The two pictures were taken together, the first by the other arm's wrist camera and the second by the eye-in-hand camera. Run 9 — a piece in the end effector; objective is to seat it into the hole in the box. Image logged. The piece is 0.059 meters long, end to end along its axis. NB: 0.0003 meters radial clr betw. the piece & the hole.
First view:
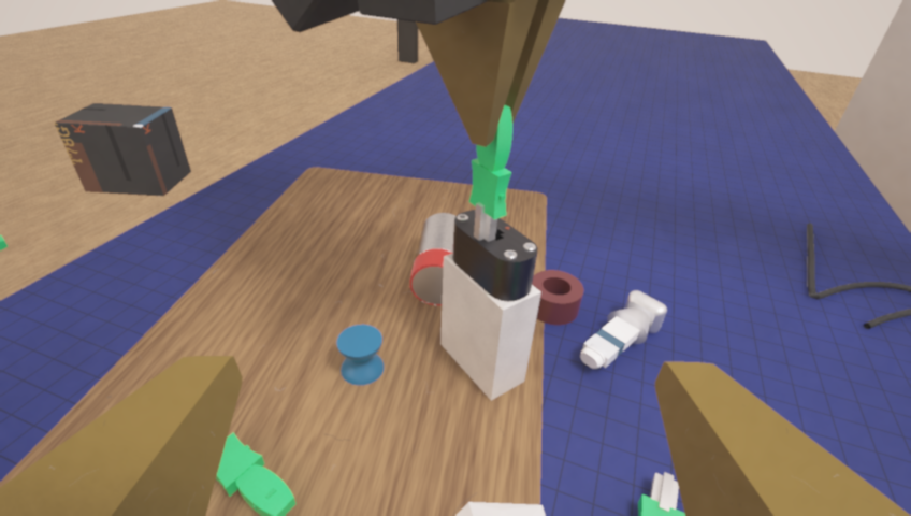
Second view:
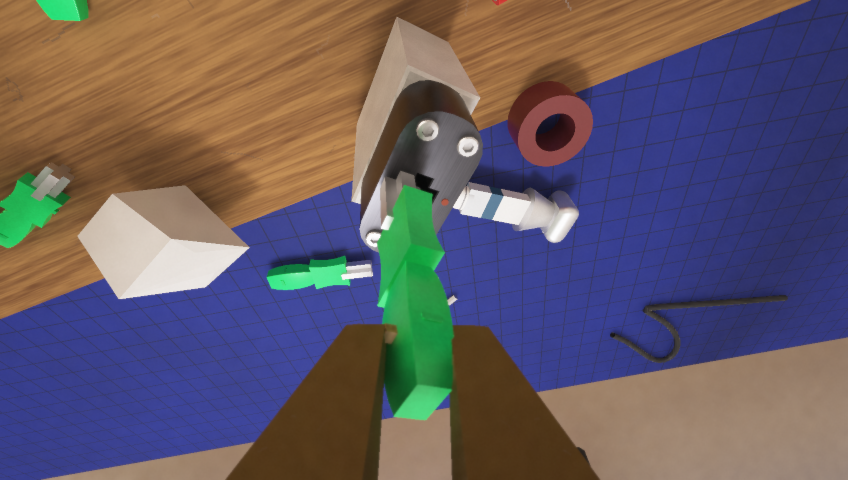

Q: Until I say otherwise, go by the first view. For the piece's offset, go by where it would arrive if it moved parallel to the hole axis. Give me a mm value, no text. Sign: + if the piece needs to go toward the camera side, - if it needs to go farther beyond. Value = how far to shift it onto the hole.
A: -3.2
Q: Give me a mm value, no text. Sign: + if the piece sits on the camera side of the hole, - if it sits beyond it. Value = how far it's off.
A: 3.2
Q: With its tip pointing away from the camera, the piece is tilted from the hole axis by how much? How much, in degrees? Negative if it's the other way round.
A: 0
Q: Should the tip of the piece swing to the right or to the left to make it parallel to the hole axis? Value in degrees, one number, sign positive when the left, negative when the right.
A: 0
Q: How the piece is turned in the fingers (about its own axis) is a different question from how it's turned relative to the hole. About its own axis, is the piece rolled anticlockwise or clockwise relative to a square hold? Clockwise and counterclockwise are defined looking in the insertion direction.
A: Clockwise
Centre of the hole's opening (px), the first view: (493, 233)
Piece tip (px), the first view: (484, 235)
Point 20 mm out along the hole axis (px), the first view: (497, 194)
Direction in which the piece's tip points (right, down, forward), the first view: [-0.04, 0.81, 0.58]
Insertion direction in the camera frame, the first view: [-0.04, 0.81, 0.58]
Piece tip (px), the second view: (400, 187)
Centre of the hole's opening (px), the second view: (417, 192)
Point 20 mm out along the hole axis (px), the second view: (425, 240)
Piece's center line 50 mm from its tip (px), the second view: (416, 352)
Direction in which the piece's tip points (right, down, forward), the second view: [-0.10, -0.64, 0.76]
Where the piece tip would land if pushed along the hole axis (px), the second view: (399, 186)
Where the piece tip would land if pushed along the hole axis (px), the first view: (484, 236)
